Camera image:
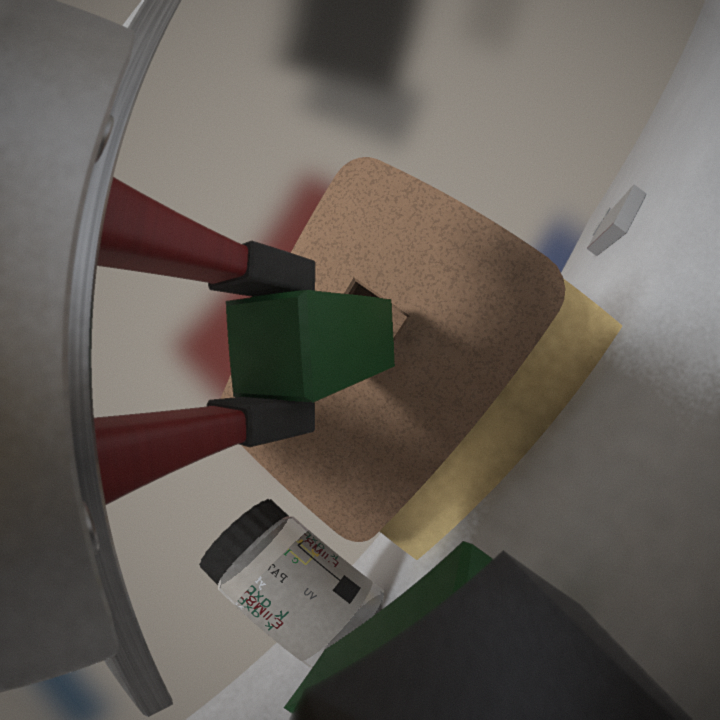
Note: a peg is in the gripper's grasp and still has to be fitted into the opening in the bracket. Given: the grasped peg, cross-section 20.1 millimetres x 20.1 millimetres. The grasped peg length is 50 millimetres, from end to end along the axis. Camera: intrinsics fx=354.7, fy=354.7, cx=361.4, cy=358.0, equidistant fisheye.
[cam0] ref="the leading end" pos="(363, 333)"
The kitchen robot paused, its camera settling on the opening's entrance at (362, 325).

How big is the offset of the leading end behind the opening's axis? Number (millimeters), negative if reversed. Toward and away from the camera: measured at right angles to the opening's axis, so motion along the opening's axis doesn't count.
-3.4

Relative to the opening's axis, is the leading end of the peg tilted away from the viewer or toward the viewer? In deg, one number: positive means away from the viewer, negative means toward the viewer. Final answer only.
0

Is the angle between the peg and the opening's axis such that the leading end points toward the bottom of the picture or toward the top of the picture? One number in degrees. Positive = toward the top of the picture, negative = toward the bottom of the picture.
0
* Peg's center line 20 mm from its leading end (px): (334, 338)
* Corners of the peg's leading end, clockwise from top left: (336, 307), (389, 303), (392, 361), (340, 362)
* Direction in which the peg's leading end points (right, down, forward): [0.39, -0.12, 0.91]
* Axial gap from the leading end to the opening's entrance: 7.9 mm
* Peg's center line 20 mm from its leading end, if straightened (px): (334, 338)
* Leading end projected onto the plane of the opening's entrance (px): (372, 332)
